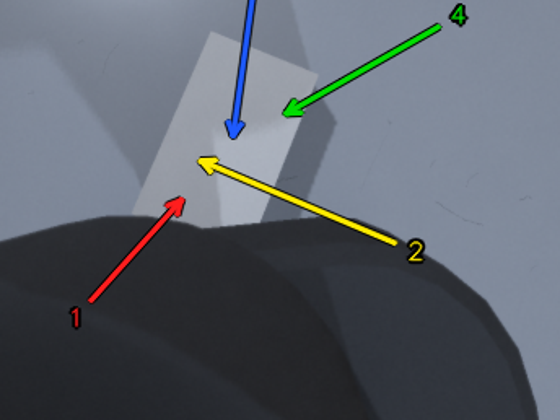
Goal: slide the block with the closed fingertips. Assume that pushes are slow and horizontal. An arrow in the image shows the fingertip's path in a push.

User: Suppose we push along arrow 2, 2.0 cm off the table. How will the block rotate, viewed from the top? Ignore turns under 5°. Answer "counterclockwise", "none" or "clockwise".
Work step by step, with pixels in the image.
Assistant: The push goes from [394, 242] to [201, 160].
In the image, it goes mostly left.
The center of mass is at [230, 144].
The push's line passes below the center of mass.
Pushing left, below the center of mass, turns it clockwise.
Answer: clockwise
